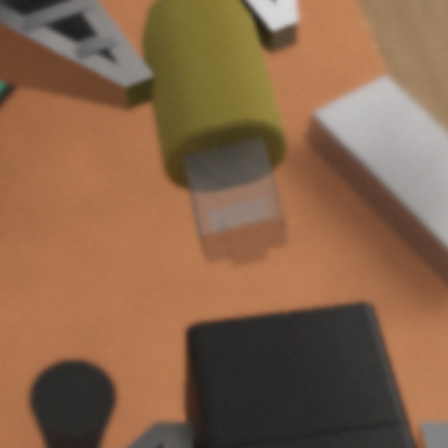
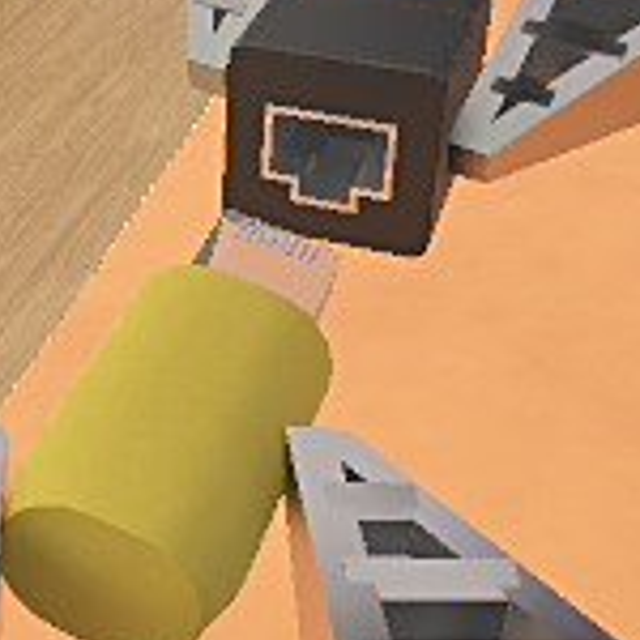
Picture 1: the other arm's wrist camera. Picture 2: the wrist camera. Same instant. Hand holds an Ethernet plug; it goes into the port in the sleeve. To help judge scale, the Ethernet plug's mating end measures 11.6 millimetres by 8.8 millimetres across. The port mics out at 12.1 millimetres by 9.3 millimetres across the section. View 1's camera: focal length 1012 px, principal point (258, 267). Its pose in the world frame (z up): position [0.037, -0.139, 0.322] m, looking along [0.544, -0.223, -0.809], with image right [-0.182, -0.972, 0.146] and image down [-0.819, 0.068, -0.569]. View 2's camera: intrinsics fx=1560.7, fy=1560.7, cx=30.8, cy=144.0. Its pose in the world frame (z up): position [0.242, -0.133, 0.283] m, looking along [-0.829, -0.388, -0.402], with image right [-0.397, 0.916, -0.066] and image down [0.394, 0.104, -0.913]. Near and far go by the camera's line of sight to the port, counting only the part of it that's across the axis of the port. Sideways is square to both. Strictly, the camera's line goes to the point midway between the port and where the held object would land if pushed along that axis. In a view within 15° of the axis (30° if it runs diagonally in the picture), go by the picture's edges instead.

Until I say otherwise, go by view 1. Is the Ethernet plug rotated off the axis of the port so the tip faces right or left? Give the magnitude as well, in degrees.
0°
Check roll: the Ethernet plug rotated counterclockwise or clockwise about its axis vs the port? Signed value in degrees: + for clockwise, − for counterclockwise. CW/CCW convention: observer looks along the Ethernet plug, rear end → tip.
12
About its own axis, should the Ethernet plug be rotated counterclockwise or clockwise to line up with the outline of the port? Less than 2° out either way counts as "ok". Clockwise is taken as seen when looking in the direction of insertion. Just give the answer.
Counterclockwise
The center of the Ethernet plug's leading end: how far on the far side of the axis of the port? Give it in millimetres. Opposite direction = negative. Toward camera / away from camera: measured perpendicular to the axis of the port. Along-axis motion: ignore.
1.6
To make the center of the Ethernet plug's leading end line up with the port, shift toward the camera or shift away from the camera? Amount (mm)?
1.6 mm toward
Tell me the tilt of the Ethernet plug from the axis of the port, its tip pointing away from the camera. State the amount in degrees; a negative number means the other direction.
0
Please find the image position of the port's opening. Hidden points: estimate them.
(274, 358)
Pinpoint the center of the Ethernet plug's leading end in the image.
(244, 241)
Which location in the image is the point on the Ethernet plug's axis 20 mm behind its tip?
(220, 135)
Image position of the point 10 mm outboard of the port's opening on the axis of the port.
(259, 292)
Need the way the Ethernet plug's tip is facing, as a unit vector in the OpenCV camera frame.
[0.19, 0.80, -0.57]
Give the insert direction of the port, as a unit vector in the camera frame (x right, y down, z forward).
[0.19, 0.80, -0.57]
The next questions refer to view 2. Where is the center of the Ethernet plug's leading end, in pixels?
(276, 257)
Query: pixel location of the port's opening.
(327, 152)
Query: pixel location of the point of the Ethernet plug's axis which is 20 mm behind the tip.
(212, 372)
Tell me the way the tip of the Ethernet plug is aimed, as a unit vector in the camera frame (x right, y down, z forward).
[0.39, -0.42, 0.81]
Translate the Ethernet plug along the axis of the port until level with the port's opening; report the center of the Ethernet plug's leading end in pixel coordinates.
(326, 165)
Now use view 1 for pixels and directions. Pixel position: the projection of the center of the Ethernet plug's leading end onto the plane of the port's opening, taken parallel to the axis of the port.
(273, 365)
